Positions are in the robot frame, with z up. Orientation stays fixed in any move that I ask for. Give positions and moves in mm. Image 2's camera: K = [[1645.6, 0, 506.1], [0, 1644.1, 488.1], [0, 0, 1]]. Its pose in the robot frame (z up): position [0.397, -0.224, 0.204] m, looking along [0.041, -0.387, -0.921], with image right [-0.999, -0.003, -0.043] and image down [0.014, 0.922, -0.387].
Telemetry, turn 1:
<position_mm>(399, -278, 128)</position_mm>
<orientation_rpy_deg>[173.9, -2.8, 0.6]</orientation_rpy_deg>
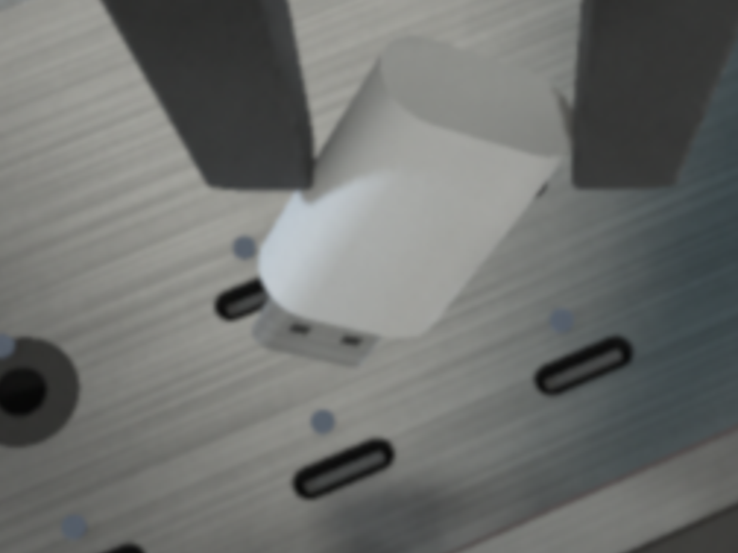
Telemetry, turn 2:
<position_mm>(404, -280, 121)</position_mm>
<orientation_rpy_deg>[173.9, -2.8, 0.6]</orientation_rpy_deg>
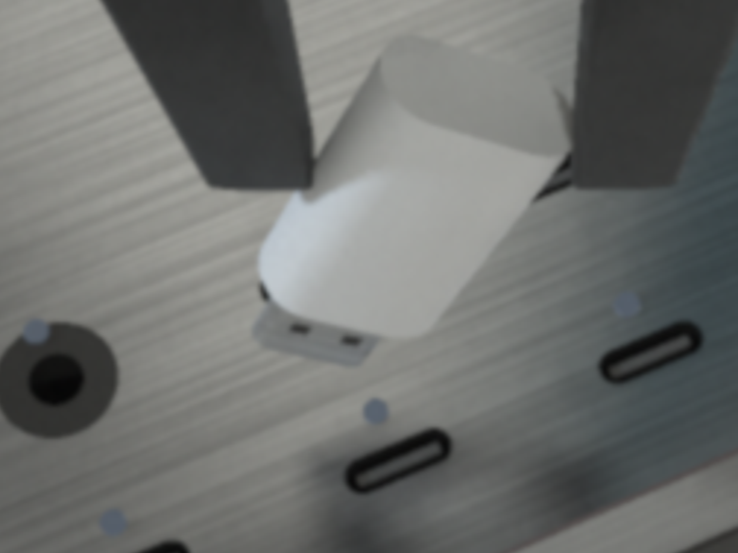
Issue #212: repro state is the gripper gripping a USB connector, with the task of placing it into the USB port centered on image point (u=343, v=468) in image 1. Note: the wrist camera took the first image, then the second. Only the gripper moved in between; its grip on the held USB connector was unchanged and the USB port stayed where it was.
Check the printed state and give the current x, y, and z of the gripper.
(404, -280, 121)
